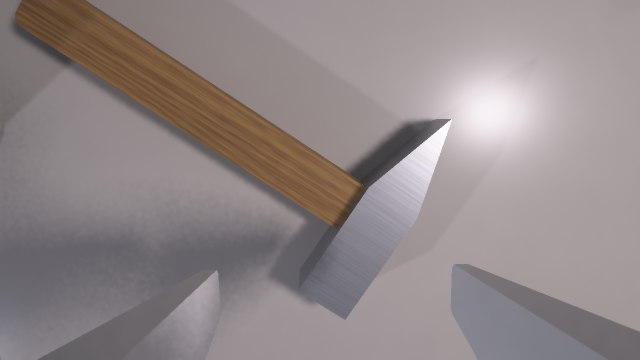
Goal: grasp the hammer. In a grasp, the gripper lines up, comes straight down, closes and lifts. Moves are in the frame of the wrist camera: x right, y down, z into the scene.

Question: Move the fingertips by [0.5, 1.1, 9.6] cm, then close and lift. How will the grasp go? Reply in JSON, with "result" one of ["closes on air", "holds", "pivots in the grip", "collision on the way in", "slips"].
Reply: {"result": "pivots in the grip"}
